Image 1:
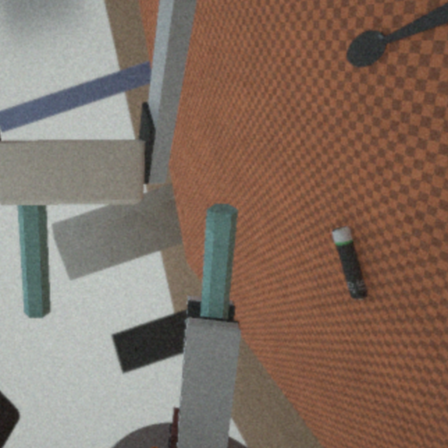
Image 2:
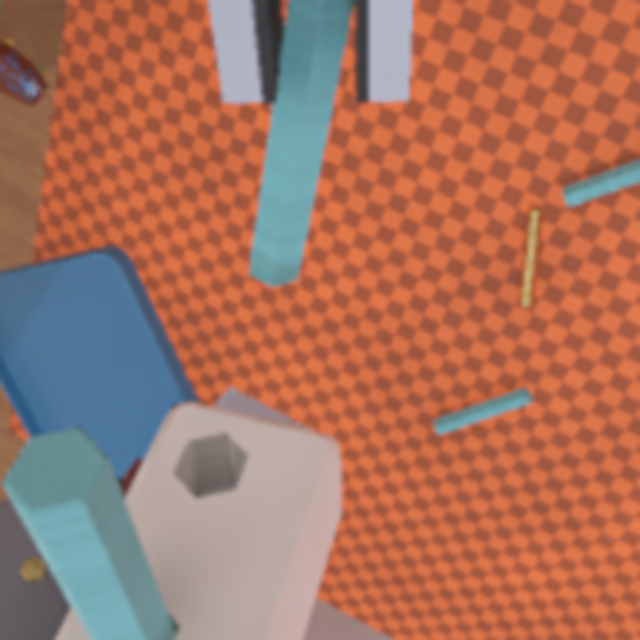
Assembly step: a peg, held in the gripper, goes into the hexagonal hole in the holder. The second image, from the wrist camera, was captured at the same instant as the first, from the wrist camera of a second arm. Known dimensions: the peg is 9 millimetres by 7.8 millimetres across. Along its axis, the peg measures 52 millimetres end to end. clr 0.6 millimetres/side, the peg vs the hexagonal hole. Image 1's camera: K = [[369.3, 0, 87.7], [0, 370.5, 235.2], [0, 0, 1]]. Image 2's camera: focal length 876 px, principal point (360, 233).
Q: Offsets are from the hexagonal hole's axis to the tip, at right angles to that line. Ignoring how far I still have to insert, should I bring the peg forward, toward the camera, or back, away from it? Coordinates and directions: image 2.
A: I should bring it forward.
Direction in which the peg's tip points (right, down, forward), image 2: [-0.19, 0.72, 0.67]
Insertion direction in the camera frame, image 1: [-0.01, -0.96, -0.28]
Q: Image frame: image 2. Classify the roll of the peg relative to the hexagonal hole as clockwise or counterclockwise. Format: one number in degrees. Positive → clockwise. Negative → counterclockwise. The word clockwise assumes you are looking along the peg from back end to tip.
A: -15
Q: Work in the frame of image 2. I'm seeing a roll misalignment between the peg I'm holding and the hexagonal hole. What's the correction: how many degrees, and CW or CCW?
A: 15° CW
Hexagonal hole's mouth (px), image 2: (211, 464)
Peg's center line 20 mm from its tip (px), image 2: (290, 174)
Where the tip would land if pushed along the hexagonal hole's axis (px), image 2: (274, 279)
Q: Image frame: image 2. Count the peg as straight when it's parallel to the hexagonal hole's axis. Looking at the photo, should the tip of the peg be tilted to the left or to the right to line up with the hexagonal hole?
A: To the right.
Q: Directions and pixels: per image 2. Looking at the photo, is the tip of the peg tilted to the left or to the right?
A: To the left.
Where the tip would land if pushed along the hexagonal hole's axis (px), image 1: (223, 199)
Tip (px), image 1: (222, 208)
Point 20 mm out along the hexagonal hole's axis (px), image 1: (108, 260)
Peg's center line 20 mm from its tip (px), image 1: (218, 265)
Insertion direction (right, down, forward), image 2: [0.00, 0.71, 0.71]
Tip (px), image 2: (273, 268)
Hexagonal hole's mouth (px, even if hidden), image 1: (108, 199)
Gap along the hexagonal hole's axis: 2.6 mm
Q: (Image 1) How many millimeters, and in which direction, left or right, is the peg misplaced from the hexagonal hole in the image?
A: 34.1 mm, right
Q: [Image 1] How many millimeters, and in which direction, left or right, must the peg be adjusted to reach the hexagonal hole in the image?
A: 34.1 mm, left
